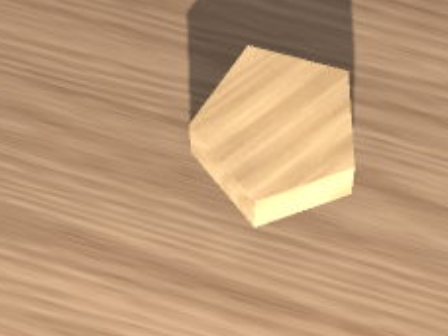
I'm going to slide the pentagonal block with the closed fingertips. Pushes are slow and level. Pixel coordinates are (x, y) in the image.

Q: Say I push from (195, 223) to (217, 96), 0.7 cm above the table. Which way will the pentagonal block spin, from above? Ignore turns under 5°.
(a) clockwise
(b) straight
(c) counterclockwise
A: a
